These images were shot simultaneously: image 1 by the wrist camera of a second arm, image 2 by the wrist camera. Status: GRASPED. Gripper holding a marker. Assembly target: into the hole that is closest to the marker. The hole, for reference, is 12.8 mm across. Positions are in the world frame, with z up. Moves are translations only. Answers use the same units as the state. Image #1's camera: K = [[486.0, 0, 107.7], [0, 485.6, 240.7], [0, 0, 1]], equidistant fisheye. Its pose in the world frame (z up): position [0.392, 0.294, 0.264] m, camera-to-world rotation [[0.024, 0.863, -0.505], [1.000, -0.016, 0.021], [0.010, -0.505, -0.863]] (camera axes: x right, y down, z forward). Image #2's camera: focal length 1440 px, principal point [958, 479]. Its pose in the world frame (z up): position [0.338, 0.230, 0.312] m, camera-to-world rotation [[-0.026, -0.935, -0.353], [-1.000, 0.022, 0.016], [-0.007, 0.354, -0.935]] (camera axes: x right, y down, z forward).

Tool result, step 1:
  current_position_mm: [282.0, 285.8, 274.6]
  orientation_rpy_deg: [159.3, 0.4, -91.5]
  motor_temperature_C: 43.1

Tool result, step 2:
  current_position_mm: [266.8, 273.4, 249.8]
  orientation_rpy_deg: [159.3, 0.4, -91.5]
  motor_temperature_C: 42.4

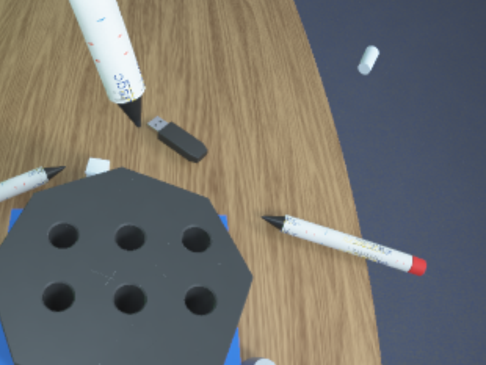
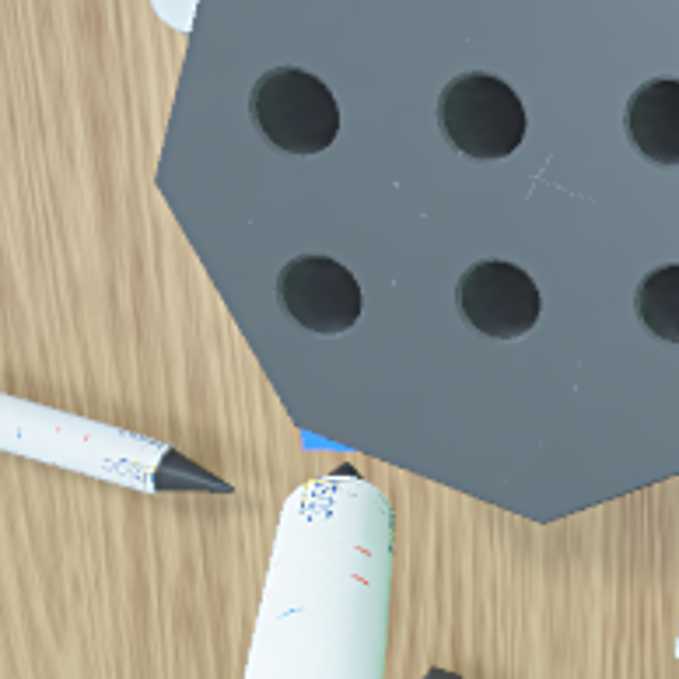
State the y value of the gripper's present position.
273.4 mm
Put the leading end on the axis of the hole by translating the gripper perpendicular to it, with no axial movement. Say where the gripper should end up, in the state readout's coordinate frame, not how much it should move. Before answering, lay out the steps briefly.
Now at [266.8, 273.4, 249.8]
Move by [5.5, -0.4, 0.0]
x: 266.8 + 5.5 = 272.3
y: 273.4 - 0.4 = 273.0
z: 249.8 + 0.0 = 249.8
Final answer: [272.3, 273.0, 249.8]
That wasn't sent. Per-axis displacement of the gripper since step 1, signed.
[-15.2, -12.4, -24.8]
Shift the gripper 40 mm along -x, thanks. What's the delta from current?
[-40.0, 0.0, 0.0]
